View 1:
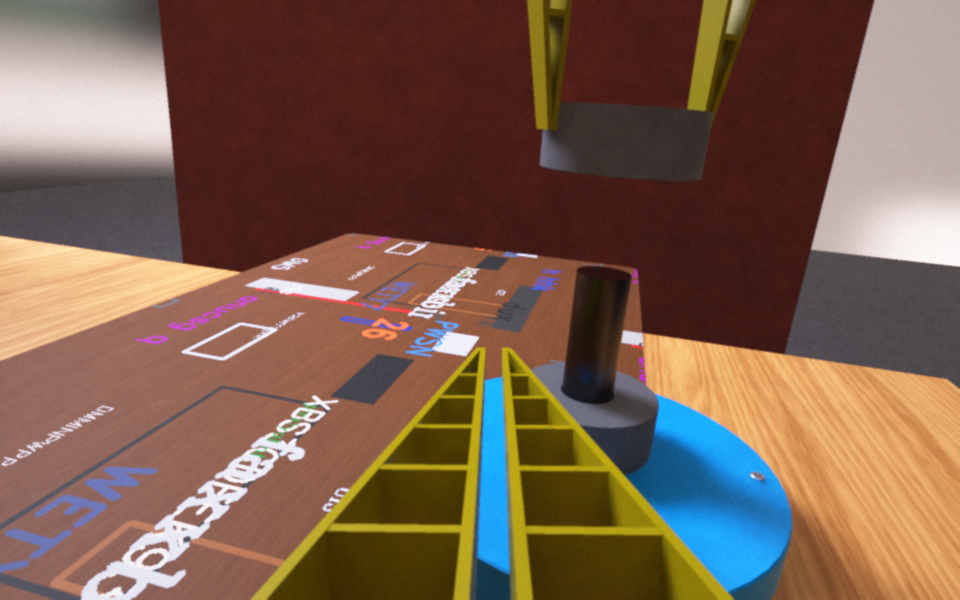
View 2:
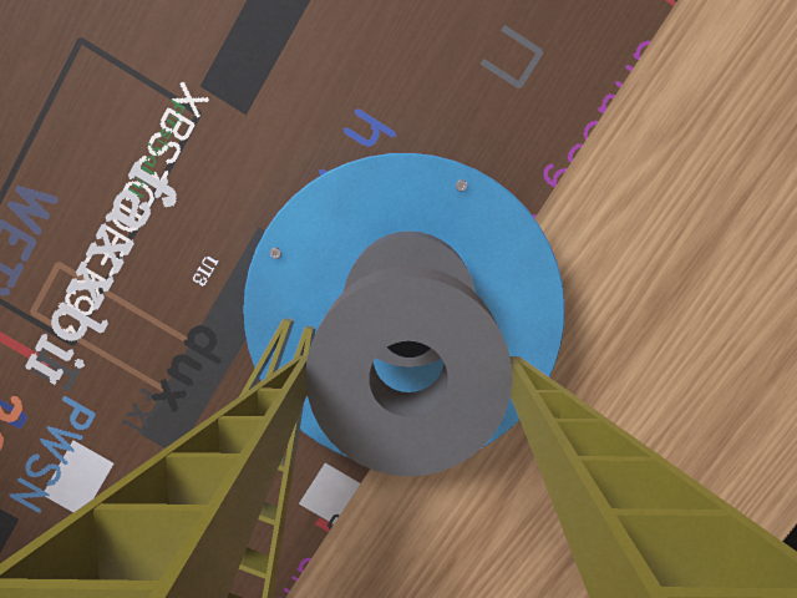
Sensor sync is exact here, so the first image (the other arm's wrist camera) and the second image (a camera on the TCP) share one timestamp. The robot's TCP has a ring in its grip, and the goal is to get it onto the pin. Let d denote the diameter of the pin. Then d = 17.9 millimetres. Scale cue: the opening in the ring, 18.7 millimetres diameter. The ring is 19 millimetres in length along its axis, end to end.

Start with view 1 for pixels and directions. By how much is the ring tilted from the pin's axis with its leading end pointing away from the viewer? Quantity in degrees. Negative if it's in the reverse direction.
0
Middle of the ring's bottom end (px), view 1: (618, 171)
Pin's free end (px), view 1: (604, 272)
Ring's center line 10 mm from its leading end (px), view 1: (622, 138)
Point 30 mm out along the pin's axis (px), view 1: (617, 180)
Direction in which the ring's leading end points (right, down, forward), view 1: [-0.06, 0.95, 0.31]
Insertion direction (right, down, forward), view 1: [-0.07, 0.95, 0.30]
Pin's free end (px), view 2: (409, 329)
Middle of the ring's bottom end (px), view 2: (408, 358)
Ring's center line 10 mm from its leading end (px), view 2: (408, 368)
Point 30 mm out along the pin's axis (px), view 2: (409, 355)
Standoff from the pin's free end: 32.7 mm
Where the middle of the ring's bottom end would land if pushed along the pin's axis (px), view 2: (408, 329)
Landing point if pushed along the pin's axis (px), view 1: (603, 272)
